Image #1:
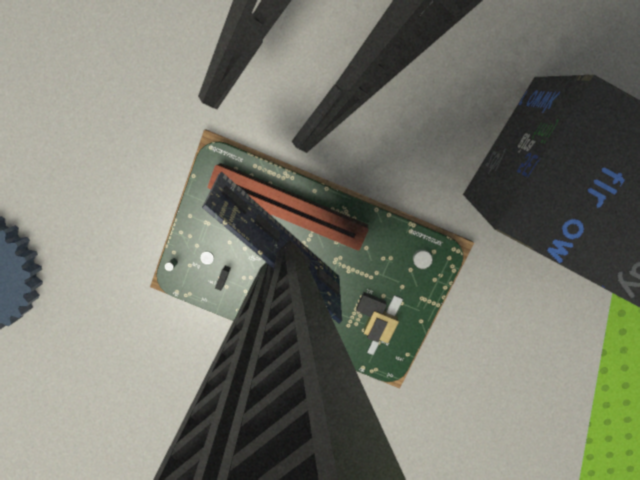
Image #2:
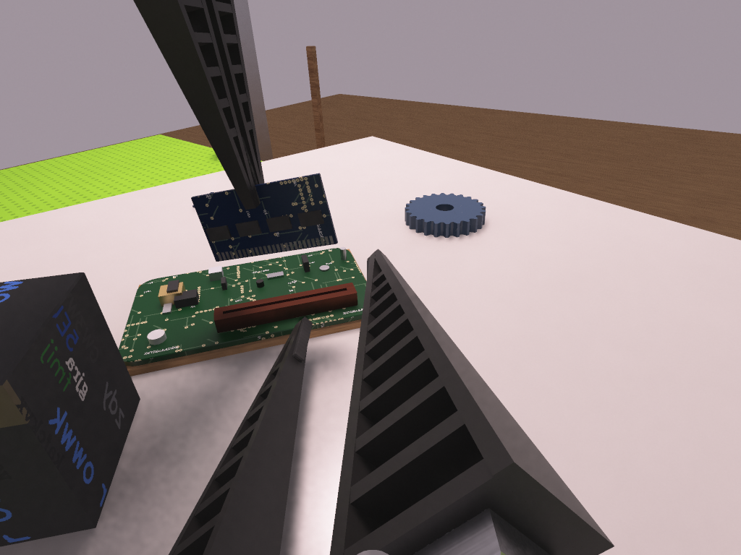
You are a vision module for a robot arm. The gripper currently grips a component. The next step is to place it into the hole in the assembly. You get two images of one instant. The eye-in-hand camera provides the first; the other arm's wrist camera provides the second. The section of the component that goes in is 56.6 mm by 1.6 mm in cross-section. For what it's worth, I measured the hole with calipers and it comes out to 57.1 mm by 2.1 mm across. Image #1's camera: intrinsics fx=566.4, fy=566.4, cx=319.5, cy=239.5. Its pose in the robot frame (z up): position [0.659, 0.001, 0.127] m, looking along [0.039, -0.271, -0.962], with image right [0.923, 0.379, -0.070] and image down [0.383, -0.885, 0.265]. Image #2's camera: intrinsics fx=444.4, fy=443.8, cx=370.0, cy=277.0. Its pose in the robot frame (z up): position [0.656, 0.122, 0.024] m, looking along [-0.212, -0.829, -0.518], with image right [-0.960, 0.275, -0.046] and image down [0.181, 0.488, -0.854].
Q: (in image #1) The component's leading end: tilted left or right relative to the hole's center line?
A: Left
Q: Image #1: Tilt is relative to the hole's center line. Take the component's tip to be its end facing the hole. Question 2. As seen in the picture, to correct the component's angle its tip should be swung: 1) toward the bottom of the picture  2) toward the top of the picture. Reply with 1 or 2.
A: 1
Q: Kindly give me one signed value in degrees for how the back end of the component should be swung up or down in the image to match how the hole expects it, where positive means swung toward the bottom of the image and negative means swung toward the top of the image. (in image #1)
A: -10°
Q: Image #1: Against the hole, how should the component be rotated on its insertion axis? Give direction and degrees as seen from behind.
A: Anticlockwise 23°
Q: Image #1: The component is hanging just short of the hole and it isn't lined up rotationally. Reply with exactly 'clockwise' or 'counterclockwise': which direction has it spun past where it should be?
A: clockwise
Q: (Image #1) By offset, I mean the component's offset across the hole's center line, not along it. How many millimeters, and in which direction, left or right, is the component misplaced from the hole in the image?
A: 1 mm, right
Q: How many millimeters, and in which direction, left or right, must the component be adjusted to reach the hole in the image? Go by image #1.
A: 1 mm, left
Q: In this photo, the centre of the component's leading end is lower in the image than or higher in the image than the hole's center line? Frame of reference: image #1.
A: Lower
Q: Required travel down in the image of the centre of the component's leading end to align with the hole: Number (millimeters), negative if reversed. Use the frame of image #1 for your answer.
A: -1
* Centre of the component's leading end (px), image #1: (281, 226)
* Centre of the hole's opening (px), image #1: (288, 208)
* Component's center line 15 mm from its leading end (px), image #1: (278, 245)
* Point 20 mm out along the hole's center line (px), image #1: (281, 220)
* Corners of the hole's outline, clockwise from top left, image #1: (222, 178), (355, 233), (353, 238), (220, 183)
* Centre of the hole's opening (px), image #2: (286, 300)
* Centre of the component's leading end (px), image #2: (275, 252)
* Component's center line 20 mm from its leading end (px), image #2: (261, 208)
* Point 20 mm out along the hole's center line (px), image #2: (280, 262)
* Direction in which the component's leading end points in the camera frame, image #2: [0.21, 0.88, 0.43]
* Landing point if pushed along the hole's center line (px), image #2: (283, 300)
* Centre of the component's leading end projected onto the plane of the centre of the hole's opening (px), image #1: (290, 211)
